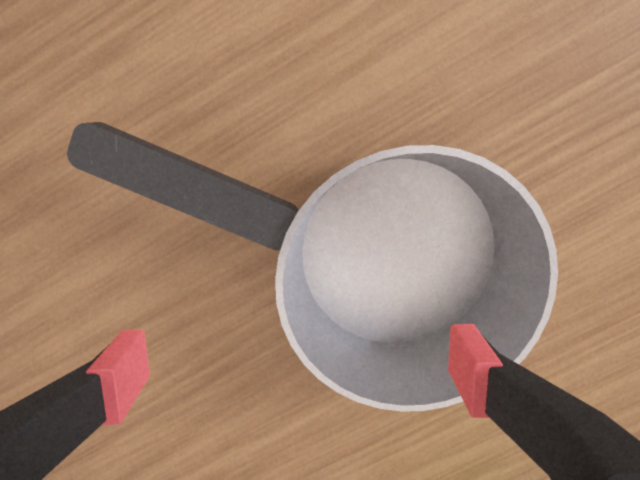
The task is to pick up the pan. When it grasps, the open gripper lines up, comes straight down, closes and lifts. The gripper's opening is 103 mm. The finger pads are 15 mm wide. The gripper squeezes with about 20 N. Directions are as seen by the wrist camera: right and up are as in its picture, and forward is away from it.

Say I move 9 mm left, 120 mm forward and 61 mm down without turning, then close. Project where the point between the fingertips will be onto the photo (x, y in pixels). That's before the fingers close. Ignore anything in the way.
[292, 409]

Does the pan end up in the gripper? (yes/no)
no
